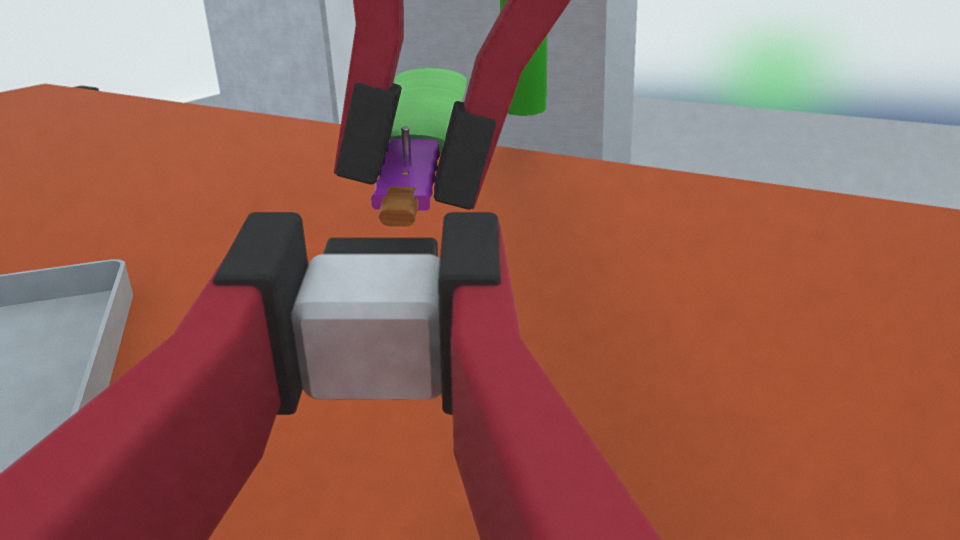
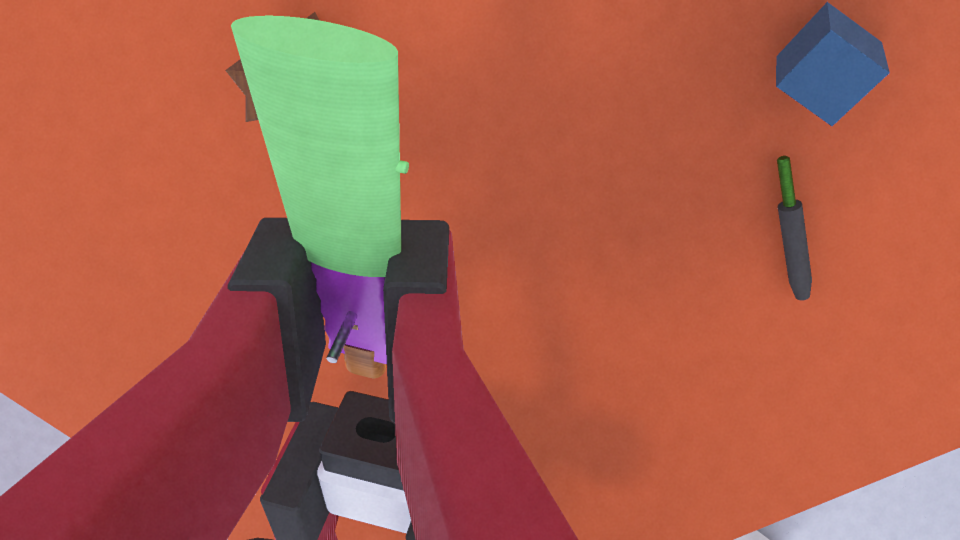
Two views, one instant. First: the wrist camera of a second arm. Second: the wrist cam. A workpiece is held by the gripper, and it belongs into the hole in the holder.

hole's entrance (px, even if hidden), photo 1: (385, 275)
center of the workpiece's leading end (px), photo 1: (396, 218)
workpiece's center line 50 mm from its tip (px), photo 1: (423, 110)
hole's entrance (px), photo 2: (376, 429)
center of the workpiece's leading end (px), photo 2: (366, 366)
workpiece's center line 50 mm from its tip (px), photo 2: (333, 162)
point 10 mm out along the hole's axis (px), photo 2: (371, 400)
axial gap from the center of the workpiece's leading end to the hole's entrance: 21 mm
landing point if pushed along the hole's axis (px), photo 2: (376, 430)
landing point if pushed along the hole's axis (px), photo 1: (385, 273)
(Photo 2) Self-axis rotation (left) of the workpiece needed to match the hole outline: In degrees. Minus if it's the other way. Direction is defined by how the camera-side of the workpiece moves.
0.0
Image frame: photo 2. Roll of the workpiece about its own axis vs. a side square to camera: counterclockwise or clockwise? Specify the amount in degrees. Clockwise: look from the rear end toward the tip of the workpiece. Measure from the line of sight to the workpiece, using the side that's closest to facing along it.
clockwise, 28.1°
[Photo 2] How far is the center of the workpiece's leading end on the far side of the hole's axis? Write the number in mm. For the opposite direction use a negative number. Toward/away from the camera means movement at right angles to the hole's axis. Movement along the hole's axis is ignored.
0
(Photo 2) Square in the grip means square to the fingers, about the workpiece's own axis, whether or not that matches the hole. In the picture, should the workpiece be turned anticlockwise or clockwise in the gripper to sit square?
anticlockwise
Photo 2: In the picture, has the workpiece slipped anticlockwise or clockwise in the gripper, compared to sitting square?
clockwise
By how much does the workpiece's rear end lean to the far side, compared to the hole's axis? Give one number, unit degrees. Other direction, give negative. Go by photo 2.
-5.8
